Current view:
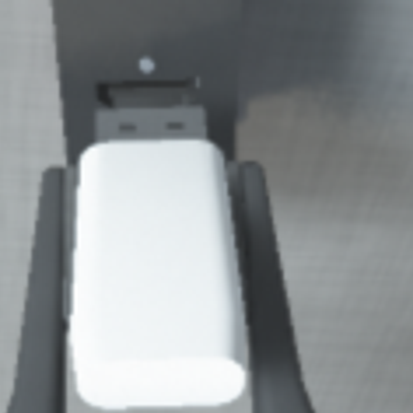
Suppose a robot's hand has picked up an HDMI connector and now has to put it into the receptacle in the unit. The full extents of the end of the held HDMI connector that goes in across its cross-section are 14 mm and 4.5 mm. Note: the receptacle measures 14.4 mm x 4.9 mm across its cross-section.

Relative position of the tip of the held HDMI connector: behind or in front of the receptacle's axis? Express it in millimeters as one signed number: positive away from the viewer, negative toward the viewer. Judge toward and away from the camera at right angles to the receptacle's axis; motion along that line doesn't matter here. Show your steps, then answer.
Tip at (150, 120), receptacle at (147, 95)
Gap along the axis ≈ 8.6 mm
Pushed straight in, it lands at (149, 84)
Its miss has a component of 10.6 px toward the viewer
Scale that way ≈ 5.86 px/mm
Offset = 10.6 / 5.86 = 1.8 mm
Final answer: -1.8

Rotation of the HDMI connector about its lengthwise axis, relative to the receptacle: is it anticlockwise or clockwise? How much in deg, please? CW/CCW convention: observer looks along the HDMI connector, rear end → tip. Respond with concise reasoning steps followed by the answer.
Across its tip, its midline runs from (97, 122) to (203, 119)
Matched to the receptacle, that would run from (97, 122) to (203, 119)
So it's rolled about 0°
Final answer: 0°

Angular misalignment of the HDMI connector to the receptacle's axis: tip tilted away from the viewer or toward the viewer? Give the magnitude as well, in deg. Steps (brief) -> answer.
If it were straight, the HDMI connector would be seen about 36° from end-on
It's seen about 37° from end-on
Its rear end leans 37 - 36 = 1° away from the viewer, so its tip points toward the viewer
Final answer: toward, 1°

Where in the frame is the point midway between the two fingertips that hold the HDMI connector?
(152, 171)

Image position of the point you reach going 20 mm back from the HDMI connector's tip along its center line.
(154, 223)

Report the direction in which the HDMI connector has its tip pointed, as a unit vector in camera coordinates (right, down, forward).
[-0.02, -0.59, 0.80]

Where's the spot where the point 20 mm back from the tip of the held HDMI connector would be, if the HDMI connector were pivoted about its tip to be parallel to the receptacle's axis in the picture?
(153, 222)

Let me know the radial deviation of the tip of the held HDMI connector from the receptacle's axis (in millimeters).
1.8 mm
